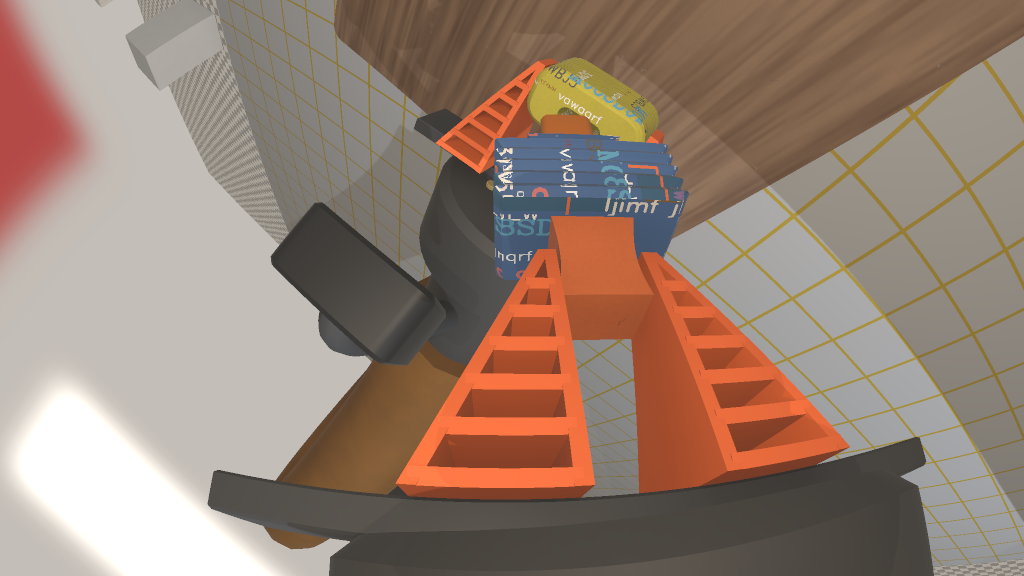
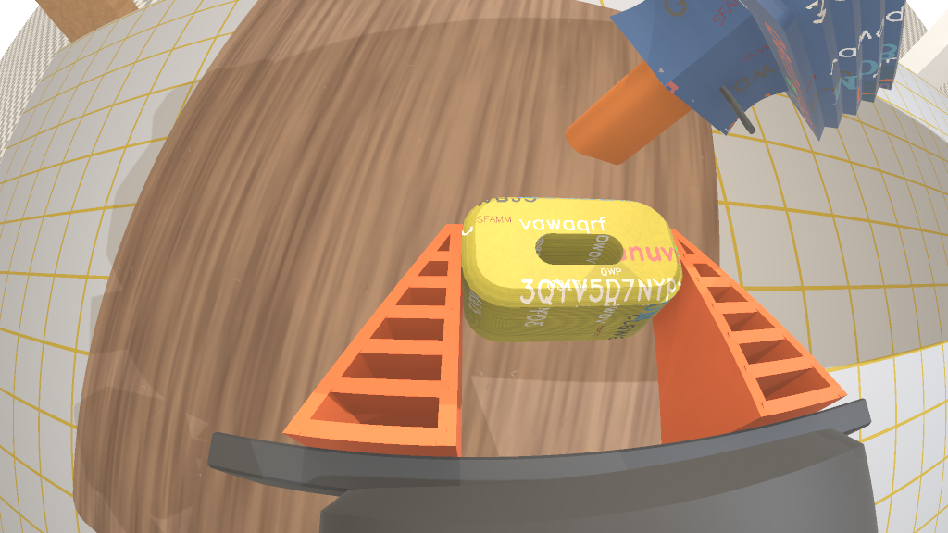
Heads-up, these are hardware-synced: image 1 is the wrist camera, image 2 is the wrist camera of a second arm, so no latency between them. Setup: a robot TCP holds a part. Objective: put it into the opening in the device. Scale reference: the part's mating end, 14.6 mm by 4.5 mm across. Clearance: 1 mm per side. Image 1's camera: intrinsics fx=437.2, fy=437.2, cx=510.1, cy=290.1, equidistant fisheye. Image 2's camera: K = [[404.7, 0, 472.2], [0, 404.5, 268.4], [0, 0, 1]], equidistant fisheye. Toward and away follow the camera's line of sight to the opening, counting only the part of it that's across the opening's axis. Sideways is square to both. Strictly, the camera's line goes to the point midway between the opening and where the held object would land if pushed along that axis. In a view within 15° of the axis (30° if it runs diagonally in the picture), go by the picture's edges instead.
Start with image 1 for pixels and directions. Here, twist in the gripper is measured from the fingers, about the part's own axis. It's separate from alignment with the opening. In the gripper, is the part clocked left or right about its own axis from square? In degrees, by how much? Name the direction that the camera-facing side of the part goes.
left, 2.0°
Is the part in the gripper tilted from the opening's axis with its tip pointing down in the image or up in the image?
up
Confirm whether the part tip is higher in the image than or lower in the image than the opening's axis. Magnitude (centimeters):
higher, 0.7 cm
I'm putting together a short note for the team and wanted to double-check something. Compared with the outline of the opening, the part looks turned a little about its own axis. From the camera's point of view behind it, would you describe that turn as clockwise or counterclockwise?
Counterclockwise
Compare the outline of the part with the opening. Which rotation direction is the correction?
Clockwise
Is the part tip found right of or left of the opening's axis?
right
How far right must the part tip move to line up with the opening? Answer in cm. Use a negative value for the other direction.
-0.2
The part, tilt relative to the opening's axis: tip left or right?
left
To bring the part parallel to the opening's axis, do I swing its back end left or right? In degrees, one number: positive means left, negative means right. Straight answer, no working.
30.6
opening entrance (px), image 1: [578, 124]
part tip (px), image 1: [565, 121]
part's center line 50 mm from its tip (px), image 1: [588, 246]
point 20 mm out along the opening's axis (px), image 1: [552, 144]
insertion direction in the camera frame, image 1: [0.51, -0.59, 0.63]
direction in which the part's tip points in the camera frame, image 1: [-0.01, -0.80, 0.59]
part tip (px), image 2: [594, 148]
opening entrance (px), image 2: [580, 248]
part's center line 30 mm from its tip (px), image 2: [743, 26]
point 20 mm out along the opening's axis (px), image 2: [612, 173]
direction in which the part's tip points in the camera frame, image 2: [-0.55, 0.43, 0.72]
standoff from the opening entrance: 1.7 cm
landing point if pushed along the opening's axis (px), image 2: [572, 214]
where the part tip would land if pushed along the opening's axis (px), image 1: [587, 105]
